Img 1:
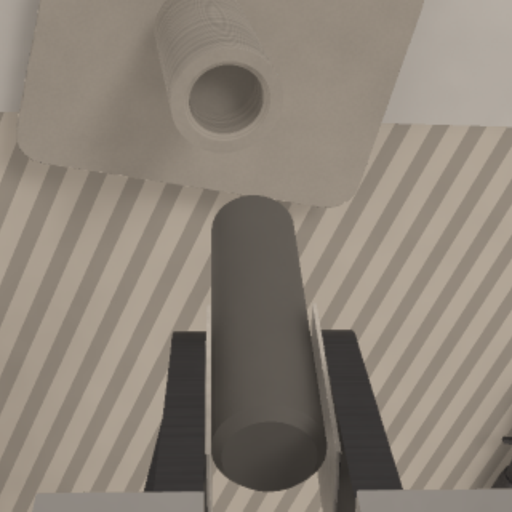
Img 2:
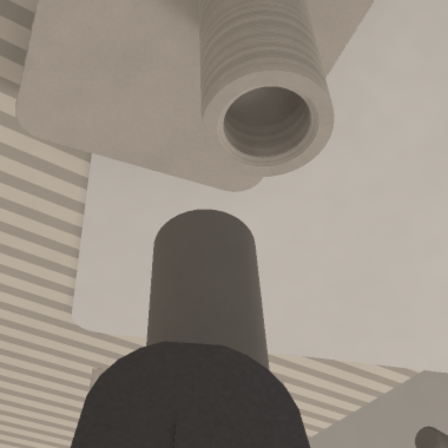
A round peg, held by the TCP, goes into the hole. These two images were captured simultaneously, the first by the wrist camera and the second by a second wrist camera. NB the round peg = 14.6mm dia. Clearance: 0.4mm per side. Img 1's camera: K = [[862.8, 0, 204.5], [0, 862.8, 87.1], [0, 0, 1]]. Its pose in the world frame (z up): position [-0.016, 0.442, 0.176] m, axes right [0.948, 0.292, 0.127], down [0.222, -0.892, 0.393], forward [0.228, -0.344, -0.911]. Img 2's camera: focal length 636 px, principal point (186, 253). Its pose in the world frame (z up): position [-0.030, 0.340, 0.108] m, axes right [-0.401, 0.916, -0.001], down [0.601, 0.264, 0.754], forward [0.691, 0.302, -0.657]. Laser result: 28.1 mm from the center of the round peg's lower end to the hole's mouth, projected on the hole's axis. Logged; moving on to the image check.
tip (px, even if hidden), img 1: (252, 226)
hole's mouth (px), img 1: (227, 102)
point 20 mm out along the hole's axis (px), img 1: (244, 147)
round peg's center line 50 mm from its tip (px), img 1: (269, 452)
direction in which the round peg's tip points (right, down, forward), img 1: [0.01, -0.42, 0.91]
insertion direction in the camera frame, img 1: [-0.13, -0.39, 0.91]
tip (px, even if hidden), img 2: (204, 243)
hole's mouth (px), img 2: (267, 127)
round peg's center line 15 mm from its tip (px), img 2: (205, 320)
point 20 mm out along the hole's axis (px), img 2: (278, 208)
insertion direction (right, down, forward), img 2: [0.00, -0.75, 0.66]
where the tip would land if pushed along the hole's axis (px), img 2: (201, 123)
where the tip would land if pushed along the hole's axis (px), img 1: (228, 153)
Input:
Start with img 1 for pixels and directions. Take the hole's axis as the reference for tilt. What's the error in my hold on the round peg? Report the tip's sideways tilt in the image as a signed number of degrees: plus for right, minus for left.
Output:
7.8°
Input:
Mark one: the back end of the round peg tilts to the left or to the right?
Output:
left
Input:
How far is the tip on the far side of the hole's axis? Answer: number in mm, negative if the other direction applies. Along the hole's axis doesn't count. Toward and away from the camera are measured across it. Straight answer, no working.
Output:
11.1
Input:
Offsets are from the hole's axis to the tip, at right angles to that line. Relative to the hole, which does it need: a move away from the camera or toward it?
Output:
toward
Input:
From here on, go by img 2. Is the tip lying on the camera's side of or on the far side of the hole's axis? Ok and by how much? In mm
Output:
camera's side, 2.3 mm
